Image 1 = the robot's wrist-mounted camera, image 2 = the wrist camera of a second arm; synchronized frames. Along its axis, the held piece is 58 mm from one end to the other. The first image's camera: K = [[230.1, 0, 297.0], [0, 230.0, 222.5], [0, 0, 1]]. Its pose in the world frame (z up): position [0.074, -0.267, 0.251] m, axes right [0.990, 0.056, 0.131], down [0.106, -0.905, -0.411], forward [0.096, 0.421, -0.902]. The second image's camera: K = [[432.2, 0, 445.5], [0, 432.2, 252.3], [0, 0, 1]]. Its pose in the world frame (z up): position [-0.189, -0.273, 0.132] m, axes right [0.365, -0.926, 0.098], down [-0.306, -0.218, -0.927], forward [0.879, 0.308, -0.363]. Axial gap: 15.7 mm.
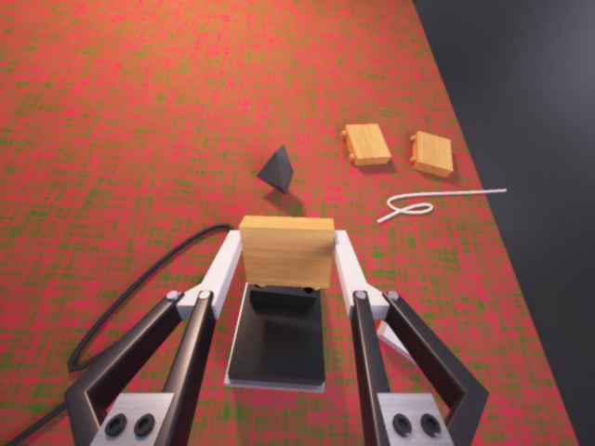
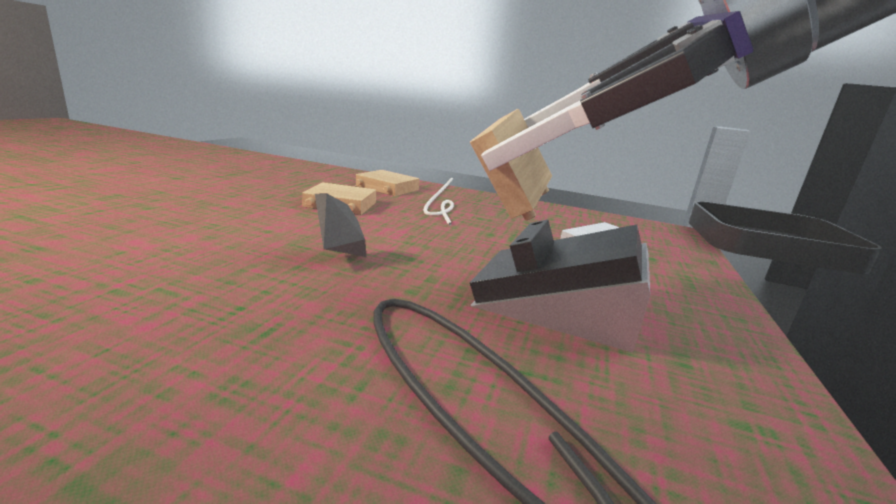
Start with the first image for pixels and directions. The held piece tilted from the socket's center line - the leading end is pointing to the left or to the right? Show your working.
Leading end at x=288, y=285
50 mm back along its center line: x=287, y=232
If it were straight, that would be at x=298, y=241
The difference has a component of 13.2 px to the left
At about 1.49 px/mm, that's 13.2 / 1.49 = 8.9 mm
Its rear end leans asin(8.9 / 50) = 10° that way, so its leading end points to the right
=> right

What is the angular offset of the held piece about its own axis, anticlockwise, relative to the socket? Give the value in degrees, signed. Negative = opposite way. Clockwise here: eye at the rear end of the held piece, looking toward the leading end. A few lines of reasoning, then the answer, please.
Across its leading end, its midline runs from x=257, y=283 to x=320, y=286
Matched to the socket, that would run from x=257, y=285 to x=320, y=285
So it's rolled about 3° clockwise
=> -3

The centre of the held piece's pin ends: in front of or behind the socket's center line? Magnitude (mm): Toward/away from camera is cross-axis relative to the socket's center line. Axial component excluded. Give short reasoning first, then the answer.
The first image: leading end at x=288, y=285, socket at x=284, y=286
The second image: leading end at x=537, y=204, socket at x=530, y=231
Let g be the gap along the axis, d the offset away from the first image's camera, and s the offset to the right in the first image
s ≈ 3.6 mm
In the first image it looks 1.8 mm out along the axis: 0.56 g + 0.83 d - 0.01 s = 1.8
In the second image it looks 15.3 mm out along the axis: 0.98 g + 0.08 d + 0.18 s = 15.3
Solving: g = 15.6 mm, d = -8.3 mm
=> in front, 8.3 mm

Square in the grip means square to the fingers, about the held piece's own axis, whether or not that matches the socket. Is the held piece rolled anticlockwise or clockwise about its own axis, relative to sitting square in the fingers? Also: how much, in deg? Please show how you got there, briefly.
Across its leading end, its midline runs from x=257, y=283 to x=320, y=286
Square in the fingers, that would run from x=257, y=285 to x=320, y=285
So it's rolled about 4° clockwise
=> clockwise, 4 degrees

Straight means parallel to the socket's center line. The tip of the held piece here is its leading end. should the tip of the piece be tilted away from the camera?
yes

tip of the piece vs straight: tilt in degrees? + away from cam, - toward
-9°
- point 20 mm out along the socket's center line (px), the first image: x=287, y=272
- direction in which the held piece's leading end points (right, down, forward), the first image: [0.00, 0.86, 0.51]
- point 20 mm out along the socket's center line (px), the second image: x=522, y=202
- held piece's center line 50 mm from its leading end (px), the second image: x=502, y=135
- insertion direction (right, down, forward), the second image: [0.29, 0.94, 0.19]
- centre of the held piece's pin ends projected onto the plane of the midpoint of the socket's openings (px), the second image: x=543, y=227
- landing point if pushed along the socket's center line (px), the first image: x=286, y=295
